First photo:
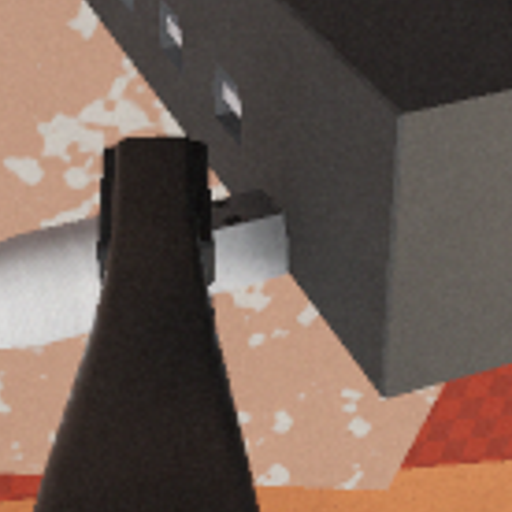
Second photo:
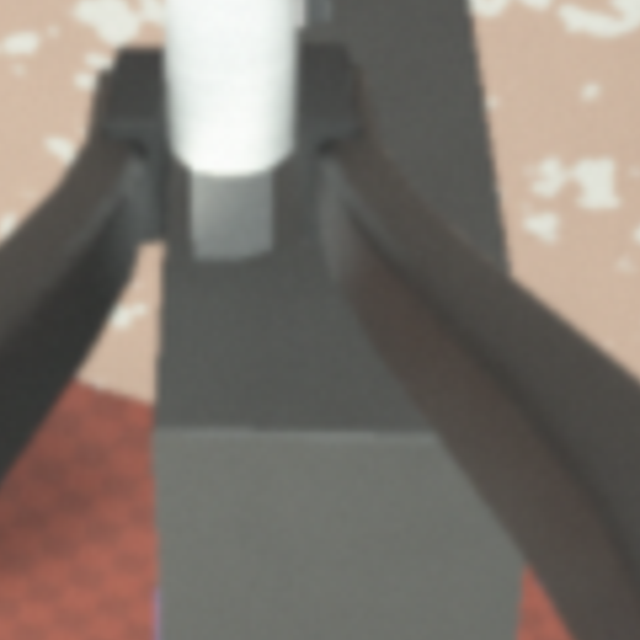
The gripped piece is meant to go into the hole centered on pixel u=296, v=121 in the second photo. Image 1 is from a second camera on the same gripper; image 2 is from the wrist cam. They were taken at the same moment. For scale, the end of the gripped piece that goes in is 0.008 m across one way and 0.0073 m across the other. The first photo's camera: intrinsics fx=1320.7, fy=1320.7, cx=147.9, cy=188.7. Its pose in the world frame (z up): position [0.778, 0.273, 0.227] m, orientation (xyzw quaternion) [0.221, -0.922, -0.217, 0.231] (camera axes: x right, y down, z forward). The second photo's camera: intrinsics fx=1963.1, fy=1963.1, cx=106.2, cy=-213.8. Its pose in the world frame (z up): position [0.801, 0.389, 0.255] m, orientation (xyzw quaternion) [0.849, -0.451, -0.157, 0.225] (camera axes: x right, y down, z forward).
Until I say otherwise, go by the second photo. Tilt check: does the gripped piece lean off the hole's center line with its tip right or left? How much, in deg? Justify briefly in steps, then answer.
Tip at (232, 229)
20 mm back along its center line: (230, 68)
If it were straight, that would be at (230, 66)
The difference has a component of 0.8 px right
At about 11.09 px/mm, that's 0.8 / 11.09 = 0.1 mm
Its rear end leans asin(0.1 / 20) = 0° that way
=> 0°
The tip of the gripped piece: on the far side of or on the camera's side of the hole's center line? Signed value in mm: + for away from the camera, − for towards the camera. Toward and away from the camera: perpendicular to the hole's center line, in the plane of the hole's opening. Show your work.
The second photo: tip at (232, 229), hole at (296, 121)
The first photo: tip at (274, 227), hole at (227, 103)
Let g be the gap along the axis, d the offset away from the second photo's camera, and s the offset to the right in the second photo
s ≈ -6.4 mm
In the second photo it looks -10.4 mm out along the axis: 0.75 g + 0.66 d + 0.01 s = -10.4
In the first photo it looks -2.2 mm out along the axis: 0.95 g + 0.27 d - 0.17 s = -2.2
Solving: g = 1.5 mm, d = -17.3 mm
=> -17.3
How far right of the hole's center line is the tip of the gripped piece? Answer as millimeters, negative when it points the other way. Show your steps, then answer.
Tip at (232, 229), hole at (296, 121)
Gap along the axis ≈ 1.6 mm
Pushed straight in, it lands at (232, 241)
Its miss has a component of 64.4 px left
Scale that way ≈ 10.06 px/mm
Offset = 64.4 / 10.06 = 6.4 mm
=> -6.4
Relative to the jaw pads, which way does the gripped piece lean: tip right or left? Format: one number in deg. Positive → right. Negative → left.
0
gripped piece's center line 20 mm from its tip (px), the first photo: (103, 270)
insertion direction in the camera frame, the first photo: [0.94, -0.22, 0.25]
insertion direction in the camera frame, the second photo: [0.04, 0.85, 0.52]
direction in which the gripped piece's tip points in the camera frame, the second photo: [0.04, 0.84, 0.53]
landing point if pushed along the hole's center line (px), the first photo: (287, 224)
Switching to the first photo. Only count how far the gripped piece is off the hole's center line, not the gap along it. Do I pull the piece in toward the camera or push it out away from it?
Push it out away from the camera, 10.7 mm.
